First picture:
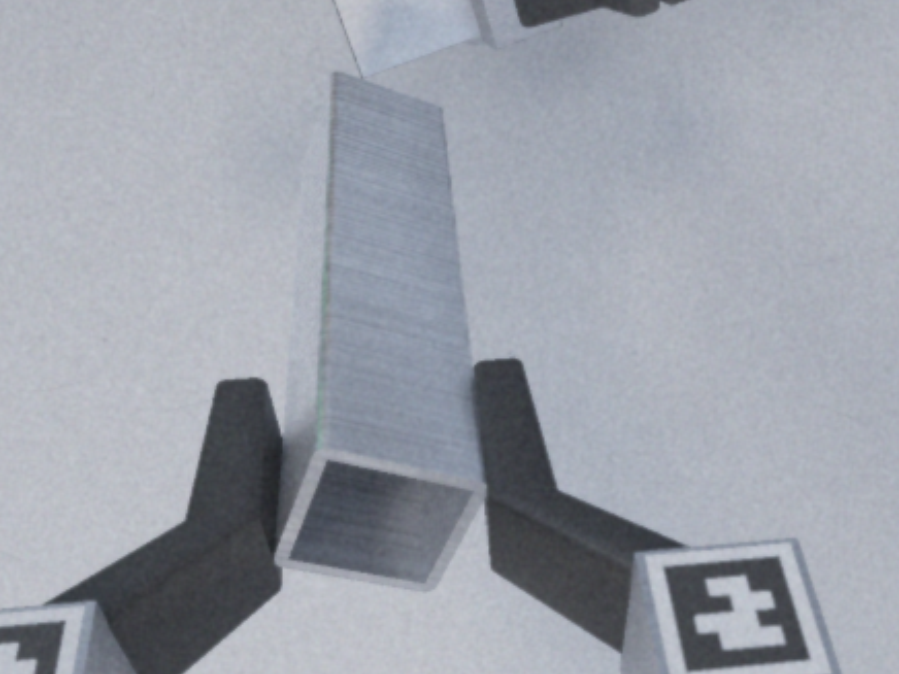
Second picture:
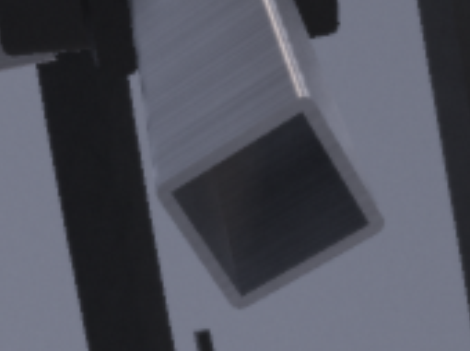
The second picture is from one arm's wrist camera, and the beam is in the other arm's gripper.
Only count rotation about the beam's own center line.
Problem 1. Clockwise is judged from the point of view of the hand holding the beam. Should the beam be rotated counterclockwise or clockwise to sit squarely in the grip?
Counterclockwise
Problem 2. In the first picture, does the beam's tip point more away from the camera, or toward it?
Away
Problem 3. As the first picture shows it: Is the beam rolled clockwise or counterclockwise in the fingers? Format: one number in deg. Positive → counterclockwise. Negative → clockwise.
-24
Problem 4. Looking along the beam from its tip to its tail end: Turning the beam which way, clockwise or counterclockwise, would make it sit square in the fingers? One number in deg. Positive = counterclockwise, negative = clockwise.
-24
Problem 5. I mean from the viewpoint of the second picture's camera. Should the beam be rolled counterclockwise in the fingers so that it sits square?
No
